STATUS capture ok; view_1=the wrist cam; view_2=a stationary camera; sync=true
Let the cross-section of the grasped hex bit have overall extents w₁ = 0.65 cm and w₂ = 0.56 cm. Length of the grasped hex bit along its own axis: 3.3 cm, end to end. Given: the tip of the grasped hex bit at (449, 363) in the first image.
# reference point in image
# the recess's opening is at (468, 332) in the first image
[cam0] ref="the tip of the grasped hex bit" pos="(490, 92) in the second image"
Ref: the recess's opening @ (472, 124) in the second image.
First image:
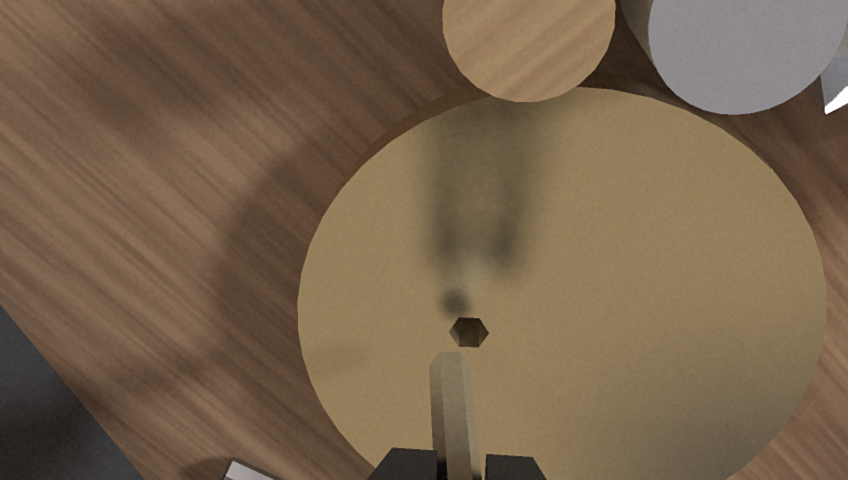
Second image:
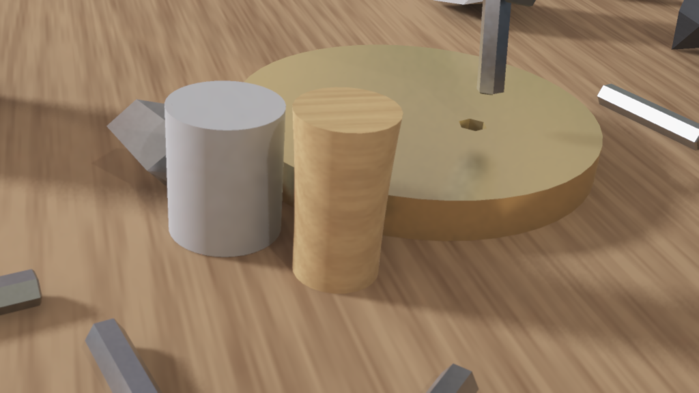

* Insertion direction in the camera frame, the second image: [-0.07, 0.86, 0.50]
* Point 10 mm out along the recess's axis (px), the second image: (478, 84)
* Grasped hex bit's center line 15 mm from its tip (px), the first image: (454, 433)
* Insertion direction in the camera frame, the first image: [0.08, -0.45, 0.89]
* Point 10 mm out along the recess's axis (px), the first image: (466, 367)
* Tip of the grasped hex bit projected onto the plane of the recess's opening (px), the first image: (452, 332)
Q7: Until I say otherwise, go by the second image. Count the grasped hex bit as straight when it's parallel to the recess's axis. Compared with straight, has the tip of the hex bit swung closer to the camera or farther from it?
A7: closer
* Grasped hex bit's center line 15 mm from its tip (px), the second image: (495, 26)
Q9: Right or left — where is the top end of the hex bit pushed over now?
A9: It is pushed over to the left.
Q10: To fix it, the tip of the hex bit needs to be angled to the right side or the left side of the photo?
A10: It needs to be angled to the left side.
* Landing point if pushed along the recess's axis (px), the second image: (484, 127)
